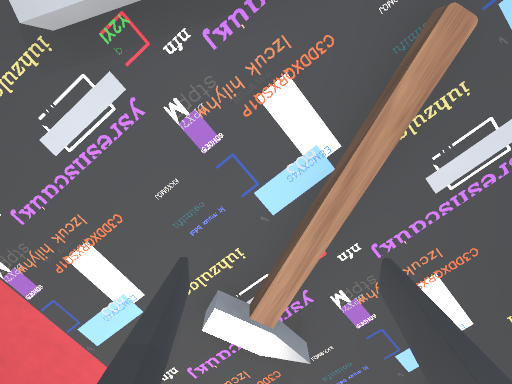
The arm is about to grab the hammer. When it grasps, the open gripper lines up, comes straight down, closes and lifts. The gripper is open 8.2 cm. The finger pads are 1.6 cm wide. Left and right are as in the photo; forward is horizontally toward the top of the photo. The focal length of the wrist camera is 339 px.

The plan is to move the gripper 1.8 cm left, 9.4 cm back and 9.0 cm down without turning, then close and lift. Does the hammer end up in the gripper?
Yes.

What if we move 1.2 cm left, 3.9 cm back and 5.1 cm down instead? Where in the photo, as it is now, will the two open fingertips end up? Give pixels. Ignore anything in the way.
[188, 282] and [323, 283]

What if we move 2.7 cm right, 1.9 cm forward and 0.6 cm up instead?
[251, 239] and [459, 240]

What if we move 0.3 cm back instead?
[189, 277] and [379, 278]

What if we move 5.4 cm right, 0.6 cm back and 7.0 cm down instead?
[296, 220] and [427, 221]

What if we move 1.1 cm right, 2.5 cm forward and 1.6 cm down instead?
[216, 204] and [399, 205]

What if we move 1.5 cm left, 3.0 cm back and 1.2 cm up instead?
[153, 349] and [346, 350]

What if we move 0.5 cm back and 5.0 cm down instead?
[206, 231] and [349, 232]
